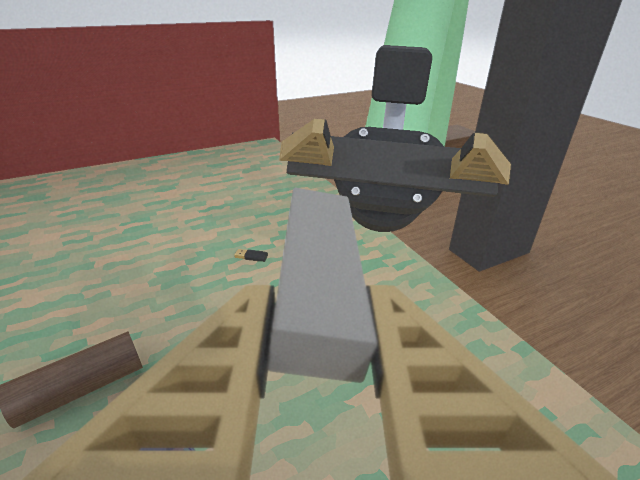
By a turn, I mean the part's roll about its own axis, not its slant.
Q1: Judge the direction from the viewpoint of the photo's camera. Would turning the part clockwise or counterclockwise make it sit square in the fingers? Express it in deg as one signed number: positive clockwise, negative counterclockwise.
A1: -11
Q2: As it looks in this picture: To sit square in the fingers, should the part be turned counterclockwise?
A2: yes
